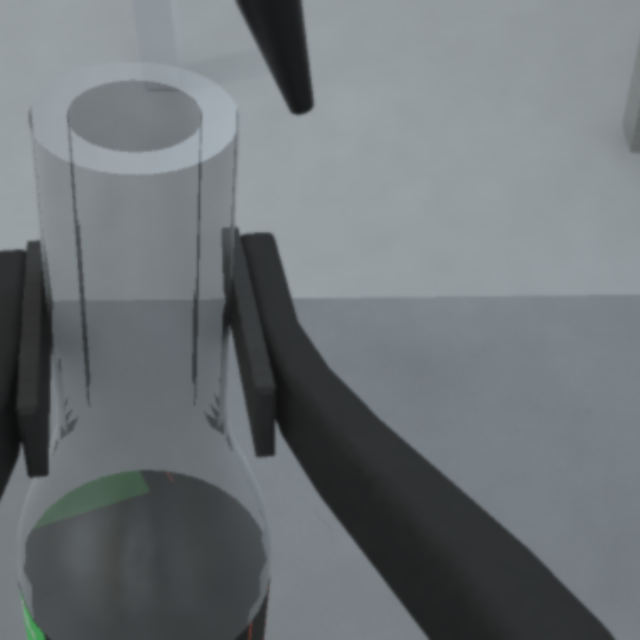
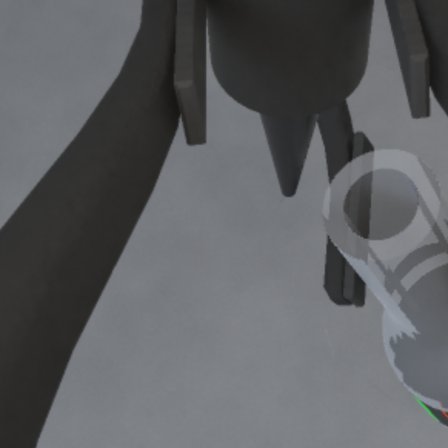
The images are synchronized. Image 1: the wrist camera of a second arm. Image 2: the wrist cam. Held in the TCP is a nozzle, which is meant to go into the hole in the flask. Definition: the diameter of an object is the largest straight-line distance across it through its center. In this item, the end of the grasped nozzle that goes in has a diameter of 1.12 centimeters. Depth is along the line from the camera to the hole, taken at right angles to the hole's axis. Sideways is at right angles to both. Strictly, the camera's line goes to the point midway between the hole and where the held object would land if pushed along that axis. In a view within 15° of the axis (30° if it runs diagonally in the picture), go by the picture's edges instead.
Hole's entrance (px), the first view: (134, 114)
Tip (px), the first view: (301, 106)
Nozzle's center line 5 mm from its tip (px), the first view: (287, 59)
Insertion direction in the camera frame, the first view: [-0.06, 0.71, 0.71]
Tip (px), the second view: (288, 190)
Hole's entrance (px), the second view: (380, 203)
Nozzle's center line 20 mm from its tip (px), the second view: (289, 119)
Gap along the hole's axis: 1.7 mm
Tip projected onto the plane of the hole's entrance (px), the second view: (292, 195)
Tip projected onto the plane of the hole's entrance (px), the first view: (300, 123)
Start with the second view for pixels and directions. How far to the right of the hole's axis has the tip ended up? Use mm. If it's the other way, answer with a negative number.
-10.1
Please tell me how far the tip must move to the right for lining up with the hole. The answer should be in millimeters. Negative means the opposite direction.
10.1
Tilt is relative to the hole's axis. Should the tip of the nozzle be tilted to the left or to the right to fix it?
The tip should be tilted to the right.
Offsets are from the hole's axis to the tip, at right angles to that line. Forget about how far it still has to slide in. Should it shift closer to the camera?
Yes
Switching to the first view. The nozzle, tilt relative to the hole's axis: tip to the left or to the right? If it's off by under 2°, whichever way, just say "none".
Right
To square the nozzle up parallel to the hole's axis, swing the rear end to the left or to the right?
Right
